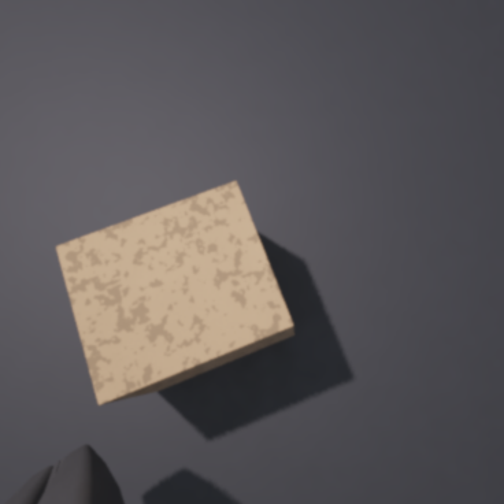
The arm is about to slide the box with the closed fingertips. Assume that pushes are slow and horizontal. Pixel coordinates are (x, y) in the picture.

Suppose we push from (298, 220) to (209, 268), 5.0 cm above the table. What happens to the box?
It slides along with almost no turn.

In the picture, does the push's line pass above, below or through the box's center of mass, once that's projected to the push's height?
Through it

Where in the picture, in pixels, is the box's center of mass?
(192, 297)

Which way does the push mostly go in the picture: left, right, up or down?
left
